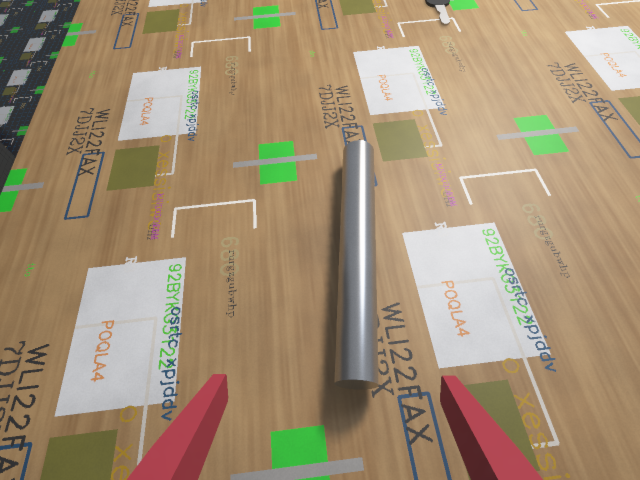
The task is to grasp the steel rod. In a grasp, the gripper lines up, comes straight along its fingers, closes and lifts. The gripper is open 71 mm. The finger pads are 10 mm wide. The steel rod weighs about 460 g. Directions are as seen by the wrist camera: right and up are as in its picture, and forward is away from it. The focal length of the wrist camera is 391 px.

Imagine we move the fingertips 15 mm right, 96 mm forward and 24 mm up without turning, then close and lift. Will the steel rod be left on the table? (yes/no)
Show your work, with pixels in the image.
Open fingertips: [291, 284] and [414, 283]
Their height above the table: 6 mm
Way in: clear.
The fingers overlap it by 27 mm from their tips.
Width at the pads: 22 mm
Once gripped, the pads press on it about 5° from head-on.
Weight: about 460 g
Center of mass: [357, 247]
The pads can hold that.
Answer: no

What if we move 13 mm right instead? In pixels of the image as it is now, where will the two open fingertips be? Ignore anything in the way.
[266, 386] and [480, 387]

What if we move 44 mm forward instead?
[250, 349] and [409, 350]
